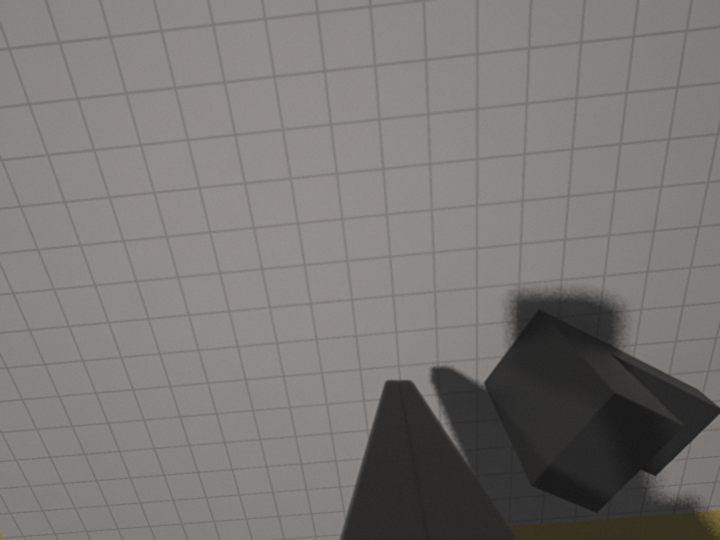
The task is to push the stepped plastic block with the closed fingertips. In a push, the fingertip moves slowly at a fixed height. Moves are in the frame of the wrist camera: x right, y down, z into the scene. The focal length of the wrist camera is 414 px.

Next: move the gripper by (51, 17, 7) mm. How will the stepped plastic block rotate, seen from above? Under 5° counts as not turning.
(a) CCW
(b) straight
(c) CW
b
